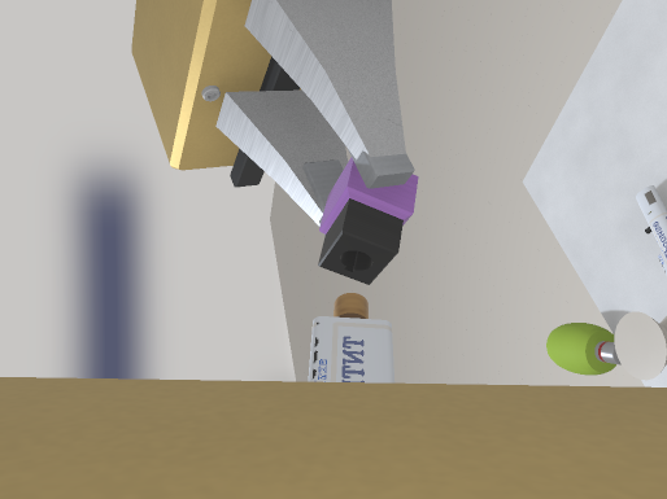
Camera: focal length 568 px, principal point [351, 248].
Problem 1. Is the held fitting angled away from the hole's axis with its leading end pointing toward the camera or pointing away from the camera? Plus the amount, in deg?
away, 12°
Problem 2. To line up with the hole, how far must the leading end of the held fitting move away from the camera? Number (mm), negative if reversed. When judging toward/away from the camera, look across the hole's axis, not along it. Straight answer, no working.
+2.6
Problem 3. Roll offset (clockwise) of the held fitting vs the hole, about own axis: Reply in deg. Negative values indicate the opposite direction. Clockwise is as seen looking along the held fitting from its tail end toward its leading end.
-19
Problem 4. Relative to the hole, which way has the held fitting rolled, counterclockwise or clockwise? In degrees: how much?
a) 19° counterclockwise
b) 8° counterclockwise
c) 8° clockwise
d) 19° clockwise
a
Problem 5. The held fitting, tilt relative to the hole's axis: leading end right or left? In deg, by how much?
left, 8°
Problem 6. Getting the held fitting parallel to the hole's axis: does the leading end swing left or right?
right
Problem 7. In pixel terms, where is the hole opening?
[356, 260]
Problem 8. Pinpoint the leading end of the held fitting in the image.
[351, 303]
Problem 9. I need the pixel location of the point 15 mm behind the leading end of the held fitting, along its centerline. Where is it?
[350, 365]
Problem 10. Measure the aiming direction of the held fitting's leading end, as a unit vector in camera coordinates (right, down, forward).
[0.01, -0.68, 0.74]
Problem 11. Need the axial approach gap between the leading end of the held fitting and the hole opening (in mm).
12.6 mm
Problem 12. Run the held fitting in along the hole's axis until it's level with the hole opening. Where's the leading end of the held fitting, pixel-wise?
[361, 254]
